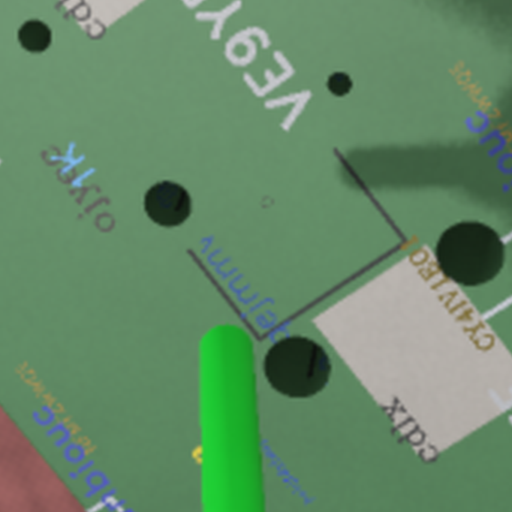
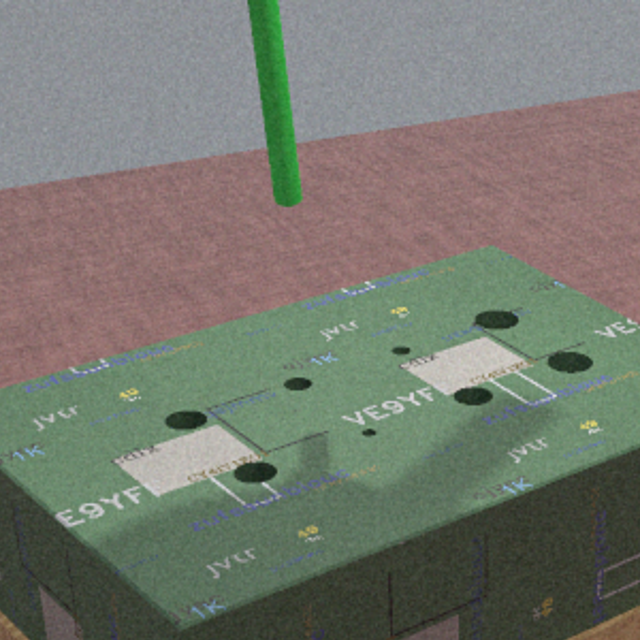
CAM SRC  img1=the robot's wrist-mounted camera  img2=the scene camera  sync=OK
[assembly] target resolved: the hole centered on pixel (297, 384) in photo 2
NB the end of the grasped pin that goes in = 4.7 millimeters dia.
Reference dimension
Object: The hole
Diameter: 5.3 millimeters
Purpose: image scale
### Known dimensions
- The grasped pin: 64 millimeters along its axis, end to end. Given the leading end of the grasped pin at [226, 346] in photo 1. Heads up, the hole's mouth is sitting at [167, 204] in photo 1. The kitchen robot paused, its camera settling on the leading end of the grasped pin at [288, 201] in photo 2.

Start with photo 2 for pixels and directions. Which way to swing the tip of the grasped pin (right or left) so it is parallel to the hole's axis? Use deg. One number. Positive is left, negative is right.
+3

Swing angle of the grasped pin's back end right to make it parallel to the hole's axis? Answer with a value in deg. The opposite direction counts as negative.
+3

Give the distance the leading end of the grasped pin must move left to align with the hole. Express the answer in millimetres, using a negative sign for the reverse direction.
+0.4

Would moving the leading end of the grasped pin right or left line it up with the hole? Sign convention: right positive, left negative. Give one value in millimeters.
-0.4

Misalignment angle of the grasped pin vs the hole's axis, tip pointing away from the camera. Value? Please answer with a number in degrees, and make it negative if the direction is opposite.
+8

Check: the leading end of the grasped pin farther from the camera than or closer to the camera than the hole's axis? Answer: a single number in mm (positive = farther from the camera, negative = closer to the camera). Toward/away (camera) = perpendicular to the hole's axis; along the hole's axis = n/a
-11.3

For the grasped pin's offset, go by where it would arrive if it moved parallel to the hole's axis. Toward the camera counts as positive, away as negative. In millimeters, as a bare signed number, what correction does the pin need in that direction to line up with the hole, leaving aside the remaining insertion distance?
-11.3
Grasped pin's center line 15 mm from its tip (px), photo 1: [230, 428]
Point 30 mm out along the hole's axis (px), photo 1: [122, 311]
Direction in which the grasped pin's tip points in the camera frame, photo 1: [0.00, -0.31, 0.95]
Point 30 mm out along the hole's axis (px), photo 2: [288, 234]
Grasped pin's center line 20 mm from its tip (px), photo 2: [274, 93]
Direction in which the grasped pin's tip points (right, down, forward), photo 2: [-0.03, 0.77, 0.64]
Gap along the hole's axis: 40.9 mm
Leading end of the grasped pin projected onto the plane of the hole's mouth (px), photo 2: [301, 412]
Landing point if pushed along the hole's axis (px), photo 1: [270, 193]

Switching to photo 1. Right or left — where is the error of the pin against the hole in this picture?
Right

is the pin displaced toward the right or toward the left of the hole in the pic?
toward the right

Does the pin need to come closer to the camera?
No.

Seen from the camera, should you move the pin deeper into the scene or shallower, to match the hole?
Deeper
